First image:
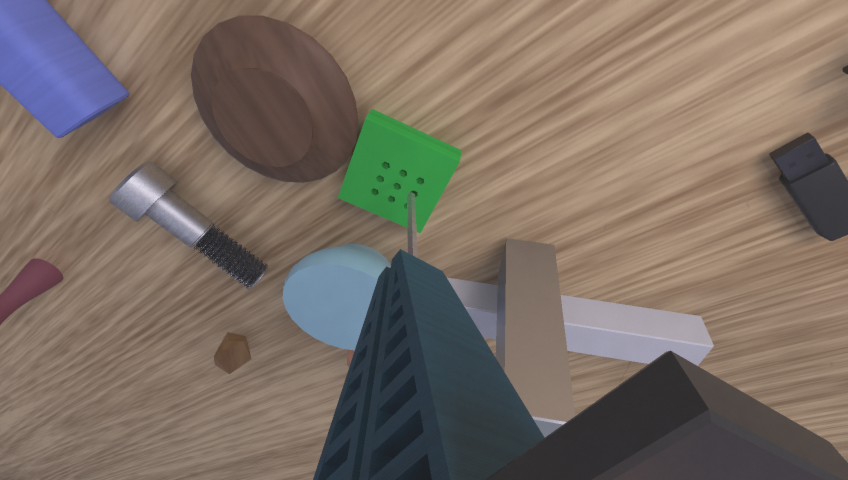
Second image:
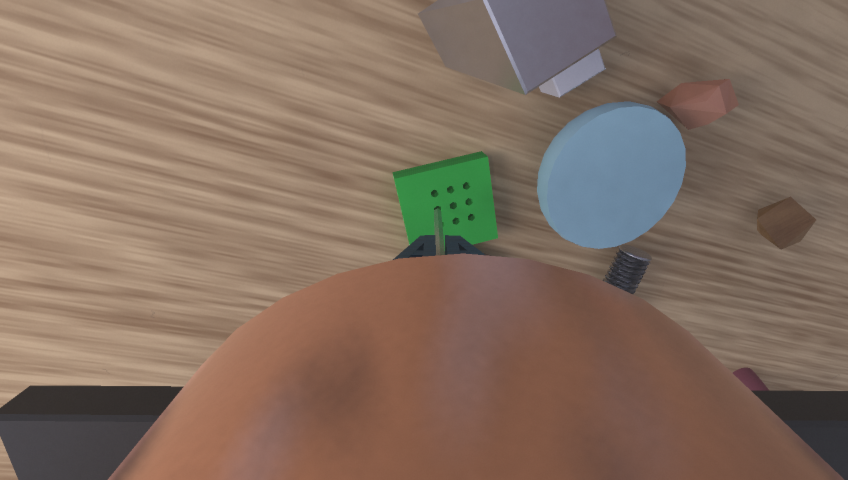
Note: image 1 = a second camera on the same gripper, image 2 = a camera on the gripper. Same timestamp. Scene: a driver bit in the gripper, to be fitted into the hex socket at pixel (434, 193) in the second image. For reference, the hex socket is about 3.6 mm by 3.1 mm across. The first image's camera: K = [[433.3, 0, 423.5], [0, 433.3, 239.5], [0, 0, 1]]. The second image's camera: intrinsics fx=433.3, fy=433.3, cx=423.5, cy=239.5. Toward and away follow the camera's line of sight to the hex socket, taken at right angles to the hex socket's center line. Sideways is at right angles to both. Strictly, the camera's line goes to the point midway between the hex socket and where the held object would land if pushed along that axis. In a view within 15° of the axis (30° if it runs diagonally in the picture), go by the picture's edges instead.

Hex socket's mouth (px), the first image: (420, 181)
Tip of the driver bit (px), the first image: (411, 195)
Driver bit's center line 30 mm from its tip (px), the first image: (412, 242)
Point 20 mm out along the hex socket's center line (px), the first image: (411, 210)
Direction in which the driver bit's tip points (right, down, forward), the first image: [-0.04, -0.56, 0.83]
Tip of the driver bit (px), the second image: (437, 212)
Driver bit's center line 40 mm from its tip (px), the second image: (439, 248)
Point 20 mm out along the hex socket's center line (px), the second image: (444, 211)
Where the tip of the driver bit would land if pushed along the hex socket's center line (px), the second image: (430, 198)
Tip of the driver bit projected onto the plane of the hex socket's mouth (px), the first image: (417, 174)

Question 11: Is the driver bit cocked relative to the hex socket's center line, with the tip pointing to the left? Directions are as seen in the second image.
No

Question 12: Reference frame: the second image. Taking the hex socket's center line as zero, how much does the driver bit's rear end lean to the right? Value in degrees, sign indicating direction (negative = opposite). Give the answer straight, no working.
-6.2

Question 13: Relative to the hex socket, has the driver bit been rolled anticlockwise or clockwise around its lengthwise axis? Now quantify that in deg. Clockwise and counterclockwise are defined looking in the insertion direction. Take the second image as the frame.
Can't tell exactly from this view: somewhere between 22.0 deg clockwise and 8.0 deg anticlockwise. A closer look or another angle would help.

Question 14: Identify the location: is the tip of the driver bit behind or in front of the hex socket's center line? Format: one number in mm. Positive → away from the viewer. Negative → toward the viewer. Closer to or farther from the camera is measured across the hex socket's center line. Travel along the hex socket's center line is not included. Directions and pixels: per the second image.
1.3

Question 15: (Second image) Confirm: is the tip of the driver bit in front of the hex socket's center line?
No

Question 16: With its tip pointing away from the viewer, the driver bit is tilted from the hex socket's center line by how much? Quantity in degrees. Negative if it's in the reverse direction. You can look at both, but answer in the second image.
10.2

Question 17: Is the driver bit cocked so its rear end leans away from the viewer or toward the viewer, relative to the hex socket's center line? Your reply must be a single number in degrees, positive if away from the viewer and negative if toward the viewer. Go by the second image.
-10.2

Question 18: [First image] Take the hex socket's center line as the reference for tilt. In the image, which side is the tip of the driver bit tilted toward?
Left
